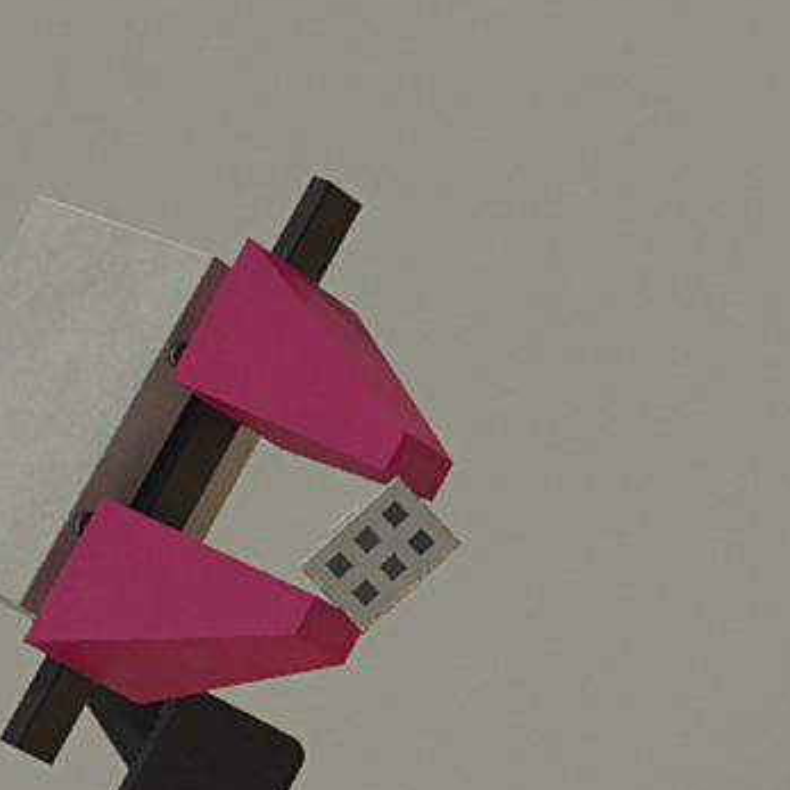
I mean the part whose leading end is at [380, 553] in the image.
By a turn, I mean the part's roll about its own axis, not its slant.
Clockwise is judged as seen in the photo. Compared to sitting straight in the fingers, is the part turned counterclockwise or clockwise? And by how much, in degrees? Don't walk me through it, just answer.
clockwise, 19°
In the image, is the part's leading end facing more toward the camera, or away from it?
toward
